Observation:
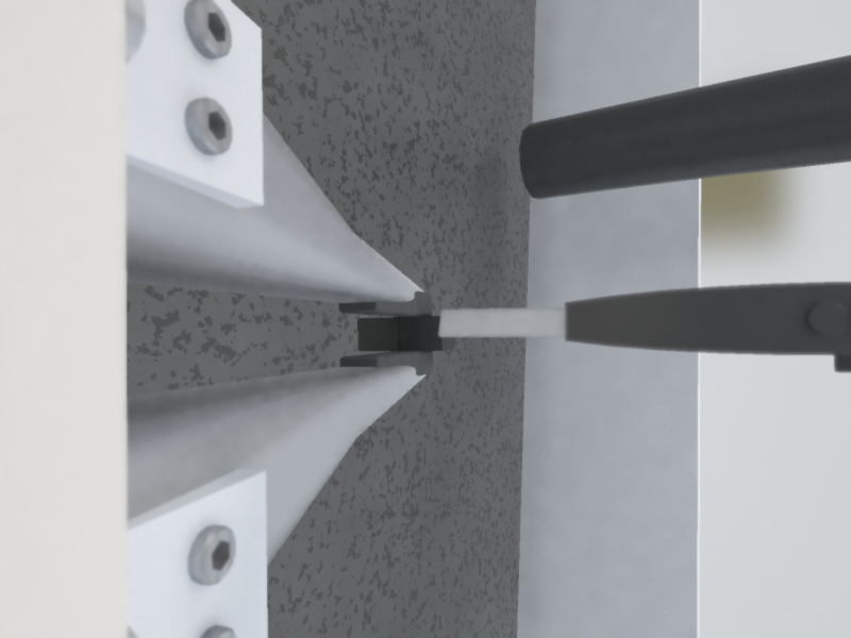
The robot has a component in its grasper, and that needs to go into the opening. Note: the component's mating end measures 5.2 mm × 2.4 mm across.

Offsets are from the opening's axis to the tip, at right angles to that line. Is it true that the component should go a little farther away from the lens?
Yes
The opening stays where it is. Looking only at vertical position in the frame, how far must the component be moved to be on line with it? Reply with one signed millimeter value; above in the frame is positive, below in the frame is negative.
-1 mm
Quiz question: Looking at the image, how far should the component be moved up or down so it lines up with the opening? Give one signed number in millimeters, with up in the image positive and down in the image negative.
-1 mm
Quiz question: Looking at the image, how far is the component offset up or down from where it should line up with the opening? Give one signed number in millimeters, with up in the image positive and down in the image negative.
+1 mm
